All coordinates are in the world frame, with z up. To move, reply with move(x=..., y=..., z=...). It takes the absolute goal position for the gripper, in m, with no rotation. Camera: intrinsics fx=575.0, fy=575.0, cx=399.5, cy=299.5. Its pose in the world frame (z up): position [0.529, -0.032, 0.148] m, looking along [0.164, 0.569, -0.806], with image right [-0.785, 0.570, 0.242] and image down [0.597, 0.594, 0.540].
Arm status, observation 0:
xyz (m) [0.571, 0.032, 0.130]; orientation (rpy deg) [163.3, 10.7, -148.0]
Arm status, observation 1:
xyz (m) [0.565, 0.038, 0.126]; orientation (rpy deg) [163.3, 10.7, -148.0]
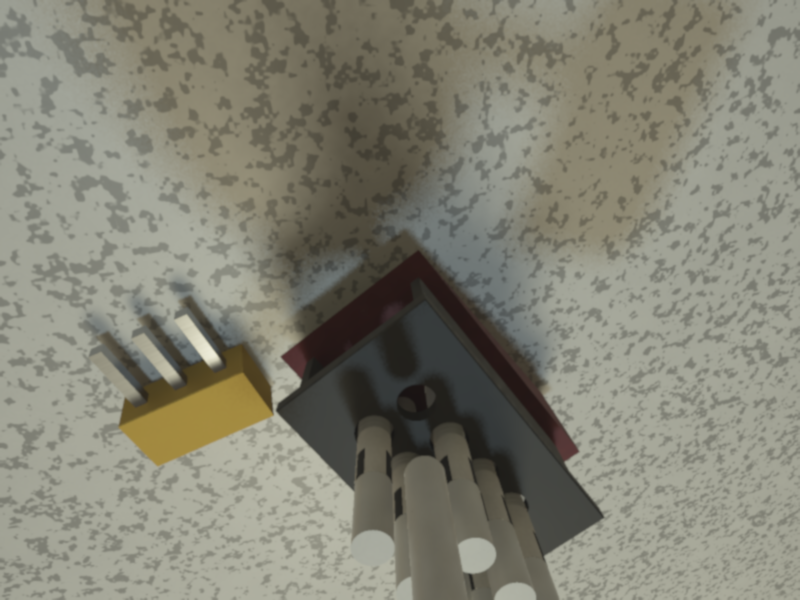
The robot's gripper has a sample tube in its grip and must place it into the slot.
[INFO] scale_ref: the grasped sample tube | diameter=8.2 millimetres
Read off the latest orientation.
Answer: [163.3, 10.7, -148.0]
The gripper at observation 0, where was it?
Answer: [0.571, 0.032, 0.130]
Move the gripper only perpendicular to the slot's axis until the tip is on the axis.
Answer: move(x=0.565, y=0.038, z=0.126)
